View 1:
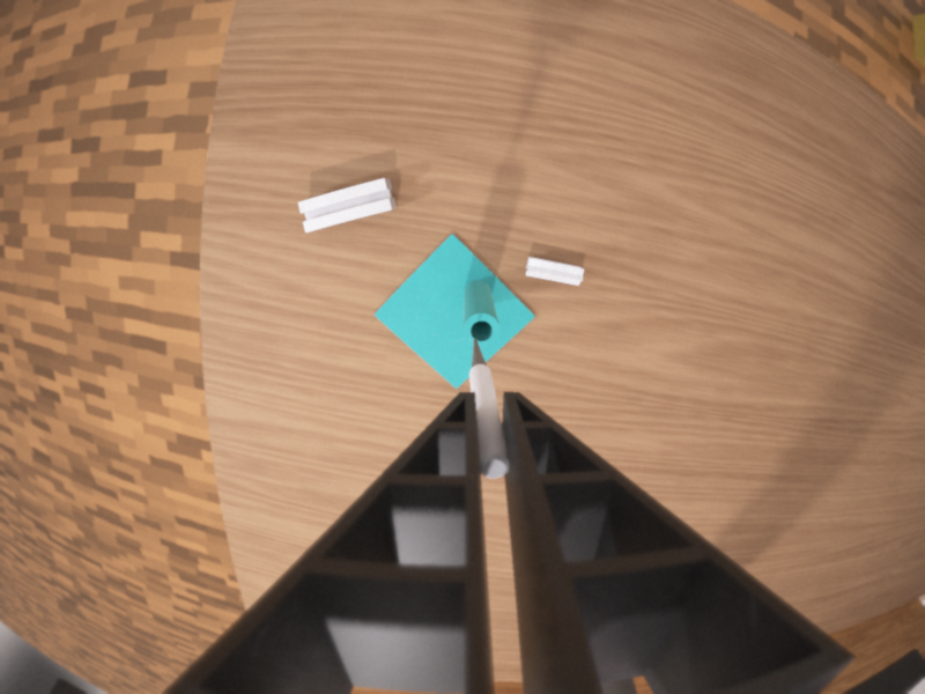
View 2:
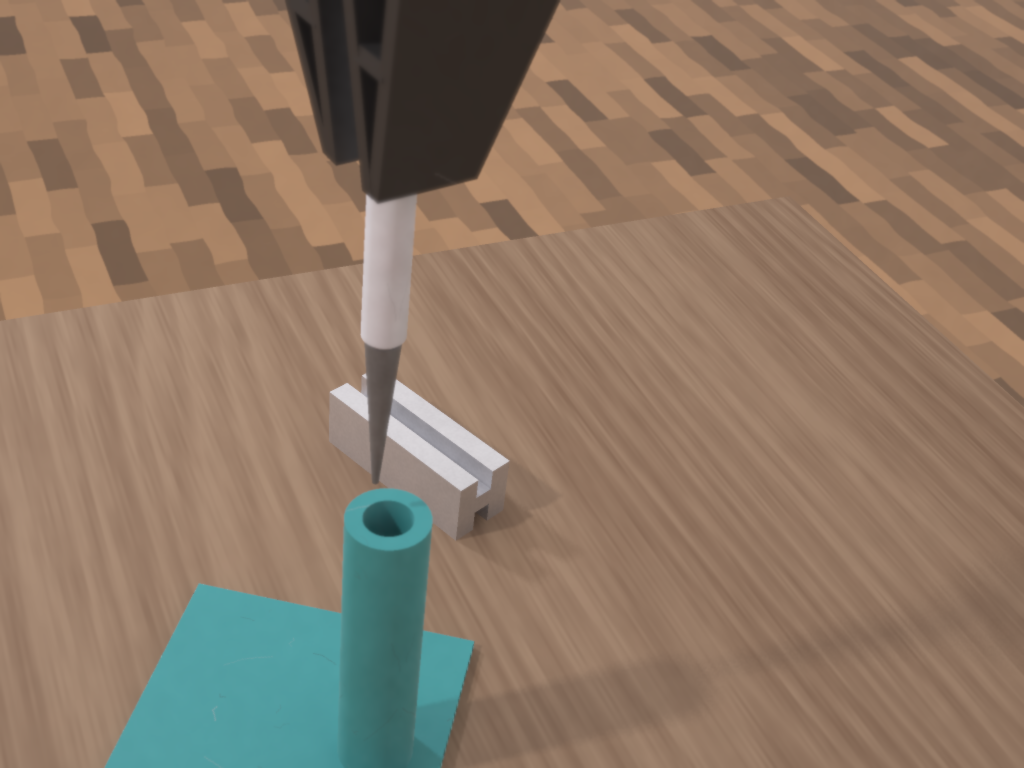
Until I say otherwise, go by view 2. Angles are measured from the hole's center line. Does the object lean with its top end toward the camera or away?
toward

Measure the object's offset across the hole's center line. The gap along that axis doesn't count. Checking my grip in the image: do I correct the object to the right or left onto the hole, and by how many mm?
Right, 2.7 mm

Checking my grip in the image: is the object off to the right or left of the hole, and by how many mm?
Left, 2.7 mm

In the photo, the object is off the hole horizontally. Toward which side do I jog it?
The right side

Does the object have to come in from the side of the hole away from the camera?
Yes

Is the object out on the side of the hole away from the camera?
Yes
